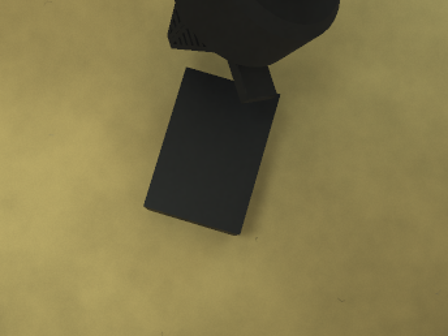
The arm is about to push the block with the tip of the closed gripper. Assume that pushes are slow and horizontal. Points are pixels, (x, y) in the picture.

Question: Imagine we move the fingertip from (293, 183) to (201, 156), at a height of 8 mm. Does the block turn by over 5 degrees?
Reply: No.
